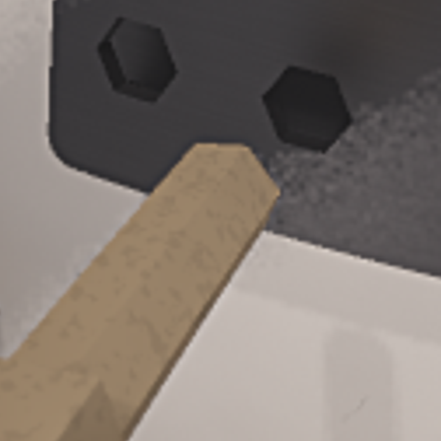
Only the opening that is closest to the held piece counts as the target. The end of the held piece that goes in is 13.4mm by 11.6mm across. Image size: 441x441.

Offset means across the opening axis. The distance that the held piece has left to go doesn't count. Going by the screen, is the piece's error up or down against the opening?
The error is down on the screen.
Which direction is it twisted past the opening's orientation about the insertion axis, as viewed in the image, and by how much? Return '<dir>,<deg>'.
counterclockwise,14
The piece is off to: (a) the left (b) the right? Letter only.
a
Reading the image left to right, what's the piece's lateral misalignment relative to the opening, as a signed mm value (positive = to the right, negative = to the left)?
-3 mm
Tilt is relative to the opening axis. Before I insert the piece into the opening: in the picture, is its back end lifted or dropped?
Dropped
